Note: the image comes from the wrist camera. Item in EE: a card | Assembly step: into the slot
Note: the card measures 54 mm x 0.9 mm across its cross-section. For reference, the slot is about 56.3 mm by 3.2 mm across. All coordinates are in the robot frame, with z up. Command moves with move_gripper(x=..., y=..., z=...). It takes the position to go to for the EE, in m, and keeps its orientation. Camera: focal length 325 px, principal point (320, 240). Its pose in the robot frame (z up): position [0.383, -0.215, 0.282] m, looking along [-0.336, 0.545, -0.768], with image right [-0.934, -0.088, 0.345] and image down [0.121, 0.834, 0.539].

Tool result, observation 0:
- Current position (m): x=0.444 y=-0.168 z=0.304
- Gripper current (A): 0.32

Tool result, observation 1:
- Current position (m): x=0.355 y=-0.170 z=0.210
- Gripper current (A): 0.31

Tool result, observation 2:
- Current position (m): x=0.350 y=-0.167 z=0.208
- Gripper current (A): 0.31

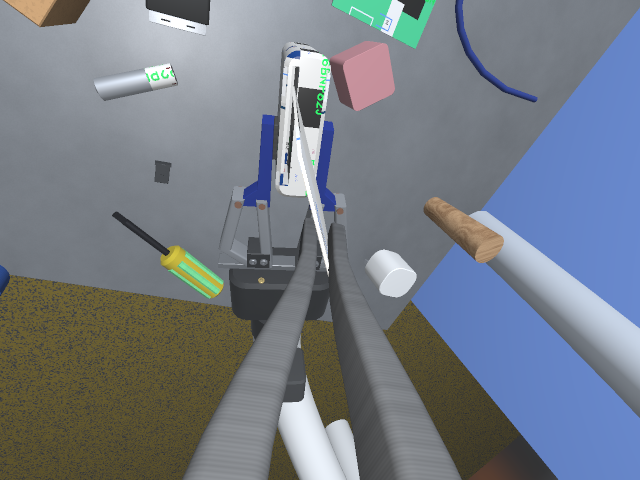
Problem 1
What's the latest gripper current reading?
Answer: 0.31 A
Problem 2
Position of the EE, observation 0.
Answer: x=0.444 y=-0.168 z=0.304
